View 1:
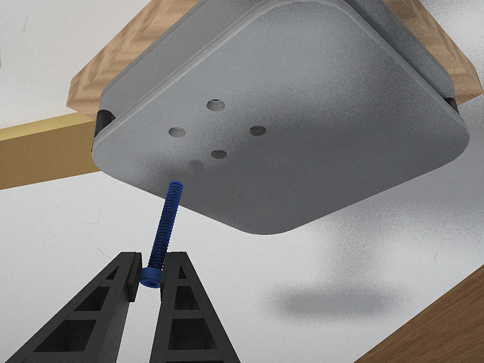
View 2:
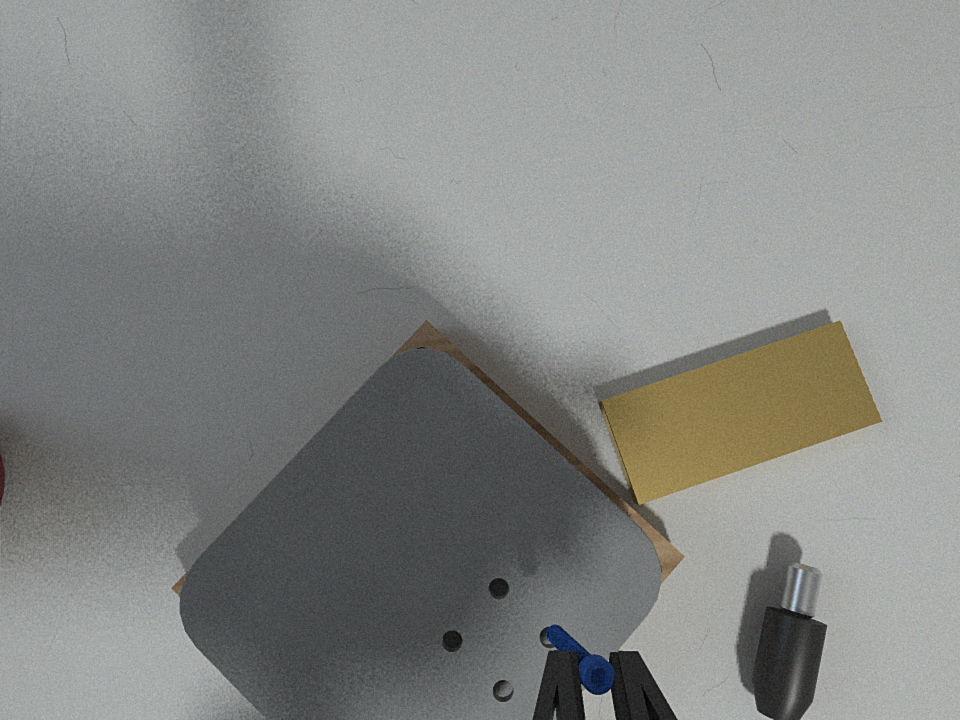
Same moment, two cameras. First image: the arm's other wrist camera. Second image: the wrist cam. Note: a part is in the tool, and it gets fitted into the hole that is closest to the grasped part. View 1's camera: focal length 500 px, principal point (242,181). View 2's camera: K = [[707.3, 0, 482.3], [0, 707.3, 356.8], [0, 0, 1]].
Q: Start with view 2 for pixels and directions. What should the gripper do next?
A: Tilt the part's back end 10.0 degrees left, pivoting on its tip. Move the part 4.3 mm down in the image. Then guide it straight in.
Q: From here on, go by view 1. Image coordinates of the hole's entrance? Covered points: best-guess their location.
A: (177,132)
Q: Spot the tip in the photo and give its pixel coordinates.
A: (176,184)
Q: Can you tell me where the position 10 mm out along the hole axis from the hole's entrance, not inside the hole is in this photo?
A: (175,161)
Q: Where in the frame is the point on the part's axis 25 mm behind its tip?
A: (155,266)
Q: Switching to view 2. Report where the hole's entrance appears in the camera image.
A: (549,637)
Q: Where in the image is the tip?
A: (554,633)
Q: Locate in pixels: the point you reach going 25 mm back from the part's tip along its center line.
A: (590,668)
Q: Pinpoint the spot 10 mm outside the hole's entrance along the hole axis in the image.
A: (553,648)
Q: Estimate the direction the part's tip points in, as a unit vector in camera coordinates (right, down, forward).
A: [-0.17, 0.12, 0.98]
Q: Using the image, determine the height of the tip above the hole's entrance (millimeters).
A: 14.9 mm
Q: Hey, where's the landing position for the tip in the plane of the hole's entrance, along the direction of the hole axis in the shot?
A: (548,618)
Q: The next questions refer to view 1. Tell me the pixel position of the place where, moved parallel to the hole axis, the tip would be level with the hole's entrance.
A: (178,141)
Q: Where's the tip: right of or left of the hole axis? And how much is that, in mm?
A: Right, 0.6 mm
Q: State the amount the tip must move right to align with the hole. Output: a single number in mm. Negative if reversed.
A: -0.6
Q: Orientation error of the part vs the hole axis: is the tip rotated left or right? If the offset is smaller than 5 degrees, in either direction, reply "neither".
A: Right
